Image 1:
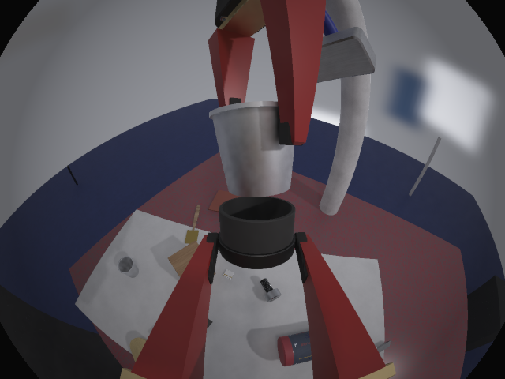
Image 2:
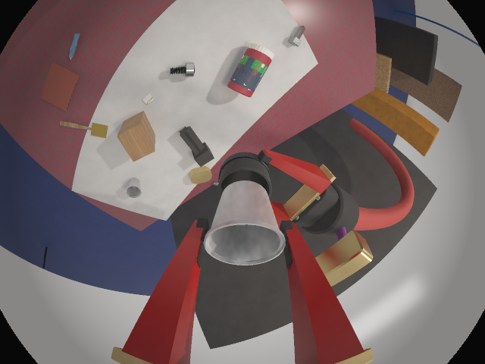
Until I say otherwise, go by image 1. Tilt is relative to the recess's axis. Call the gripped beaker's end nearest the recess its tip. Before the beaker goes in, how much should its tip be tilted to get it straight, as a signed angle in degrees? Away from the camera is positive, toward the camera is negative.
-3°
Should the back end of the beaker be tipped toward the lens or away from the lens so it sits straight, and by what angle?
Away from the lens, 3°
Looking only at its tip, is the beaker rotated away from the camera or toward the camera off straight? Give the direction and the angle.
Away from the camera, 3°
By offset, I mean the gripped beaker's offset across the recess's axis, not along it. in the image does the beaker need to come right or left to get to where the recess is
left
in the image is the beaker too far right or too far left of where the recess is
too far right
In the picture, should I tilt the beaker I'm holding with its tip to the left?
Yes
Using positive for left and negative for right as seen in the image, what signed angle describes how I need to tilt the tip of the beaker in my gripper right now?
4°
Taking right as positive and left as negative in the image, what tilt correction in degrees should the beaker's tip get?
-4°
